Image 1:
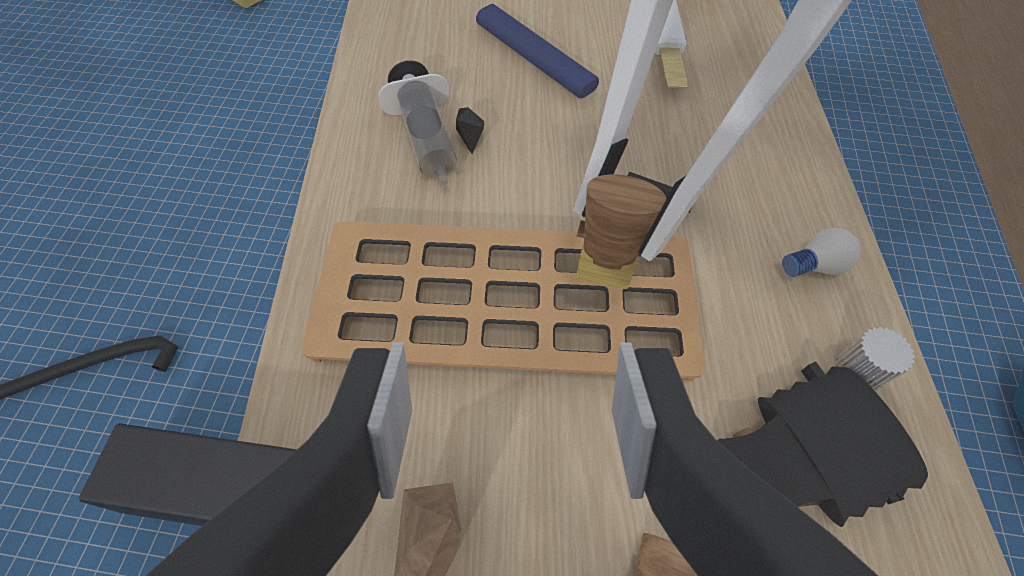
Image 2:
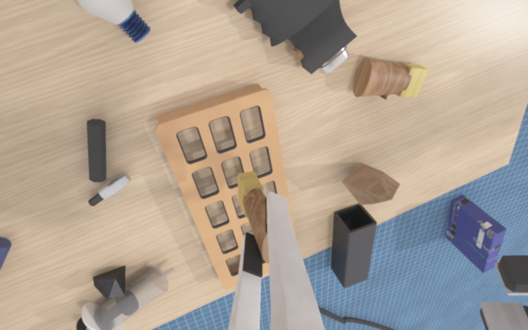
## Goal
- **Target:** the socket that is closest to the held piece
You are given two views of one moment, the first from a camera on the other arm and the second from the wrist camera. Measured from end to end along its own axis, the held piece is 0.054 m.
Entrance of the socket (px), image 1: (581, 297)
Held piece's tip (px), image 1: (603, 274)
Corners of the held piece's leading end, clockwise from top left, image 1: (581, 259), (630, 270), (626, 289), (577, 278)
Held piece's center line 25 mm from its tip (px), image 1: (613, 241)
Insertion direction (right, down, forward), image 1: [-0.01, 0.51, 0.86]
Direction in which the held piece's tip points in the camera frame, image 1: [-0.01, 0.51, 0.86]
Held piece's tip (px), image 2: (245, 185)
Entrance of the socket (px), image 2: (234, 173)
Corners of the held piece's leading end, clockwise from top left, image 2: (237, 173), (253, 170), (252, 197), (238, 200)
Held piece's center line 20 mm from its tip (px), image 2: (255, 205)
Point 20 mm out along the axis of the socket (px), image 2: (242, 189)
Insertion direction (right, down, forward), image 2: [-0.35, -0.55, 0.76]
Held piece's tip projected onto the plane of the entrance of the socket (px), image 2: (234, 164)
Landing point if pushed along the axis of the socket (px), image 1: (596, 302)
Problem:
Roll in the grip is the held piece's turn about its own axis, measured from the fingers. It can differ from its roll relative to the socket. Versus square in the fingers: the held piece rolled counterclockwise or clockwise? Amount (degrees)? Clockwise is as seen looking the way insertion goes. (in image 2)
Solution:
Counterclockwise, 25.7°
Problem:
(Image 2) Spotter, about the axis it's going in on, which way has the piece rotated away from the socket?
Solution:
Clockwise
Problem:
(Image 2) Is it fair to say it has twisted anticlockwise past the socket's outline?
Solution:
No
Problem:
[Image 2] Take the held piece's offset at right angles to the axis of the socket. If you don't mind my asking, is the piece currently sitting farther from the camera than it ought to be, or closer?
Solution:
closer
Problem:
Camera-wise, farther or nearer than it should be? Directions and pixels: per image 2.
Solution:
Nearer
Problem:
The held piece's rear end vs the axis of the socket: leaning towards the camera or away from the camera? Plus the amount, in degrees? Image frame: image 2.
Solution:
0.0°
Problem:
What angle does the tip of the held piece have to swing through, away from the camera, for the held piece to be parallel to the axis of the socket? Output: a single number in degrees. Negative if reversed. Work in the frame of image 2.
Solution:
0.0
